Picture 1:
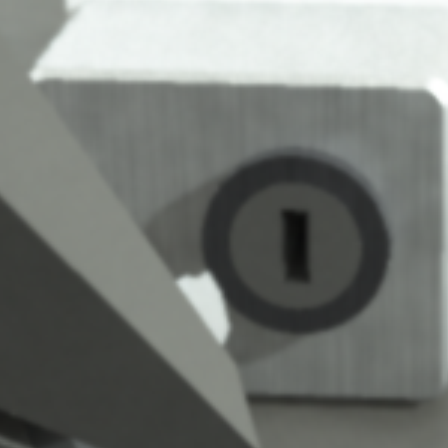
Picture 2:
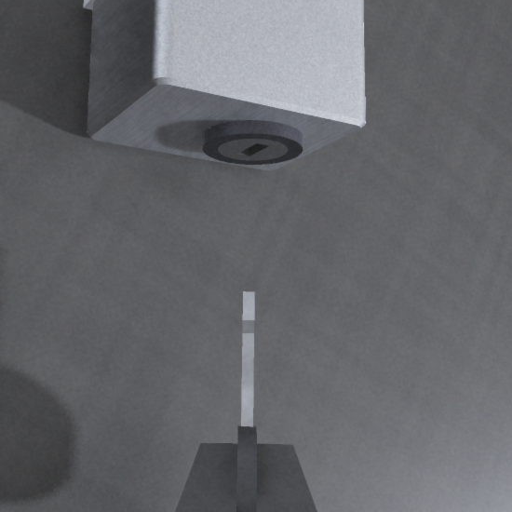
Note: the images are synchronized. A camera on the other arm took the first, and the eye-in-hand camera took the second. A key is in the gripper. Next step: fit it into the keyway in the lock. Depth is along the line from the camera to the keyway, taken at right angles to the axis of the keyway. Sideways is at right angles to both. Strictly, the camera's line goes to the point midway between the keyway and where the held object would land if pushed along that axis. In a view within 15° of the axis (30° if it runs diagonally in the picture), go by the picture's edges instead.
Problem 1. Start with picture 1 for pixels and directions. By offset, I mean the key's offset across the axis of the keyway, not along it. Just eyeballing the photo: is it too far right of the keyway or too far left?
It's too far left.
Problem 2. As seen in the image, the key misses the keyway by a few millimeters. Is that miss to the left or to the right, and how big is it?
To the left, 6.4 mm
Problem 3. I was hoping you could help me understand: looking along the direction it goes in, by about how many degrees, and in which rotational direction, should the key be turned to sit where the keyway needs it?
29° clockwise
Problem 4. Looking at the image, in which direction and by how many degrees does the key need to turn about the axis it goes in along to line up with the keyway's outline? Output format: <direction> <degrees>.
clockwise 29
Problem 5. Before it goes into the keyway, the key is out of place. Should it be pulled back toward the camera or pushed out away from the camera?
Pushed out
